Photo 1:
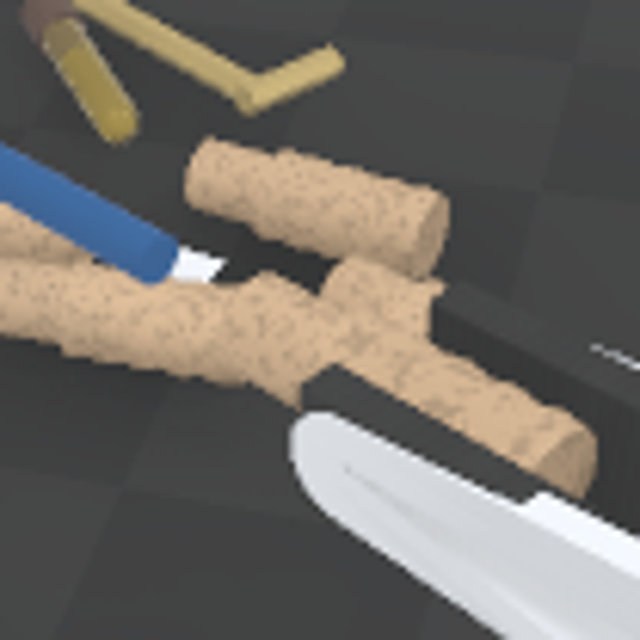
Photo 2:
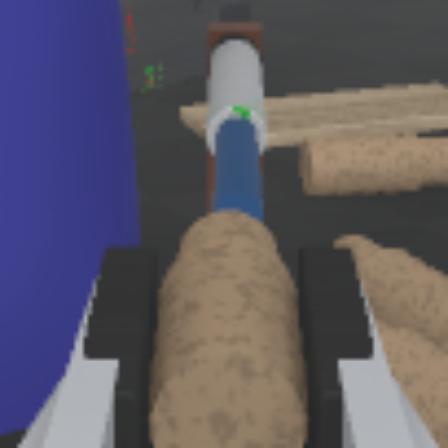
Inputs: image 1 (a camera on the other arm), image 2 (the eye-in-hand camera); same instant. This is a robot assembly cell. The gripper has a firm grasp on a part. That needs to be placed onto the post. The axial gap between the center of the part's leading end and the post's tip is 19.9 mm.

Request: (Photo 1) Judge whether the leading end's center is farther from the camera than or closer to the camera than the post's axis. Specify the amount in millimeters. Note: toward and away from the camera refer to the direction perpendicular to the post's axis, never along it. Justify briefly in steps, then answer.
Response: Photo 1: leading end at [250, 320], post at [159, 261]
Photo 2: leading end at [228, 257], post at [238, 214]
Let g be the gap along the axis, d the offset away from photo 1's camera, and s the offset downward in photo 1
s ≈ 1.0 mm
In photo 1 it looks 15.1 mm out along the axis: 0.8 g + 0.6 d = 15.1
In photo 2 it looks -1.6 mm across the axis (right is positive): 0.7 d - 0.72 s = -1.6
Solving: g = 19.8 mm, d = -1.3 mm
So: 1.3 mm closer
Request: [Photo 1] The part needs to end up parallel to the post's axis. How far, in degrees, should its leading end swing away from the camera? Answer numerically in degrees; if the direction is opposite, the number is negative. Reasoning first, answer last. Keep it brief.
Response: If it were straight, the part would be seen about 56° from end-on
It's seen about 56° from end-on
Its back end leans 56 - 56 = 0°
So: 0
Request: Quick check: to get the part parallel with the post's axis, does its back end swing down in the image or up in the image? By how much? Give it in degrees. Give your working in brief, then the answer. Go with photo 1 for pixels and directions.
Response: Leading end at [250, 320]
10 mm back along its center line: [303, 350]
If it were straight, that would be at [303, 350]
The difference has a component of 0.0 px up in the image
At about 7.43 px/mm, that's 0.0 / 7.43 = 0.0 mm
Its back end leans asin(0.0 / 10) = 0° that way
So: 0°
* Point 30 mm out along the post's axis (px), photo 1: [312, 347]
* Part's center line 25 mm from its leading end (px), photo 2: [228, 327]
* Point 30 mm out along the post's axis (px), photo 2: [239, 285]
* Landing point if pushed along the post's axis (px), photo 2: [228, 213]
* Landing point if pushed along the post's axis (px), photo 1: [151, 264]
